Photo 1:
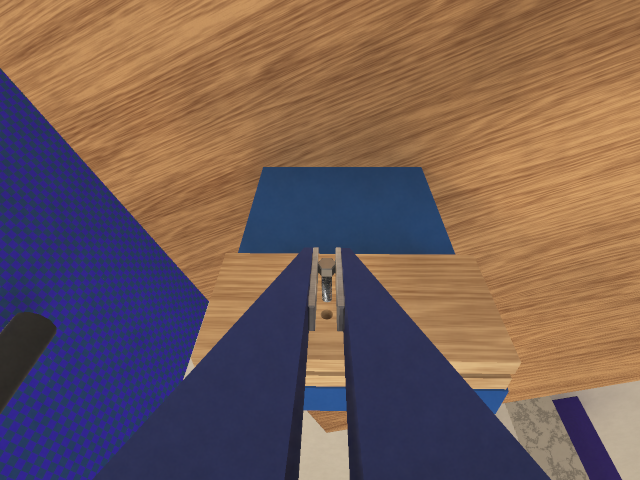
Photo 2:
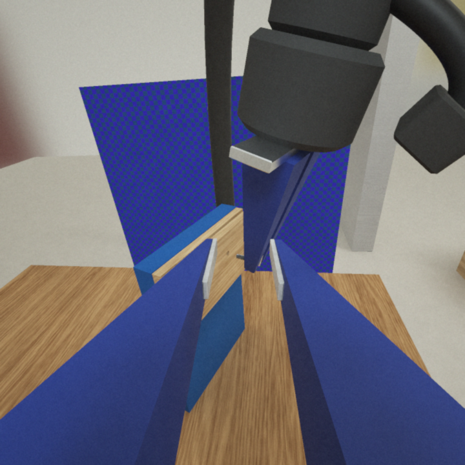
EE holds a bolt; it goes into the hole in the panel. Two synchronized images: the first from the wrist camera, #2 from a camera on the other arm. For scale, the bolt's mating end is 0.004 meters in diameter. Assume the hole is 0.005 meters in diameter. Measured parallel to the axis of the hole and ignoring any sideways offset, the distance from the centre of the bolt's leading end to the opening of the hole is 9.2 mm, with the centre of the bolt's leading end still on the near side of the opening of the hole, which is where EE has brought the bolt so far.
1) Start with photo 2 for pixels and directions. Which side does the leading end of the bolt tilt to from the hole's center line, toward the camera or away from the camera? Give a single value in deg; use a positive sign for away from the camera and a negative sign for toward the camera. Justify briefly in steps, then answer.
If it were straight, the bolt would be seen about 64° from end-on
It's seen about 64° from end-on
Its tail end leans 64 - 64 = 0°
So: 0
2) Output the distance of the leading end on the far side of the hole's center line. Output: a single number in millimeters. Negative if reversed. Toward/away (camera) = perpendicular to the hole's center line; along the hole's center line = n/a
0.0
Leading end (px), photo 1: (326, 298)
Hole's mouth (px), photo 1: (326, 314)
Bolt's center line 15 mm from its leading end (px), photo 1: (326, 270)
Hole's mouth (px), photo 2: (227, 253)
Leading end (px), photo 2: (236, 256)
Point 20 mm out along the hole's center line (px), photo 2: (247, 258)
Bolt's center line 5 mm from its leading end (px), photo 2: (241, 257)
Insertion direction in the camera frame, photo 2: [-0.87, -0.20, 0.45]
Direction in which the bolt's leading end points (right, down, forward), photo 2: [-0.87, -0.20, 0.45]
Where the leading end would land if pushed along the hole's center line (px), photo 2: (227, 253)
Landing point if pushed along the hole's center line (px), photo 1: (326, 314)
